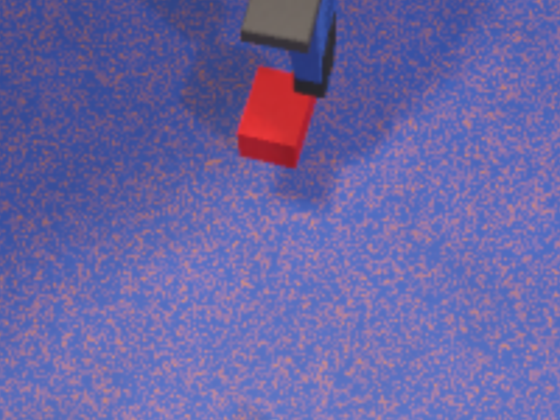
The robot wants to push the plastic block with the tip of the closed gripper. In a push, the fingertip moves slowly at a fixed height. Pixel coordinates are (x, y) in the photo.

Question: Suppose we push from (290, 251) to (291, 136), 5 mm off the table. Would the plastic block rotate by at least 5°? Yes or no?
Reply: Yes
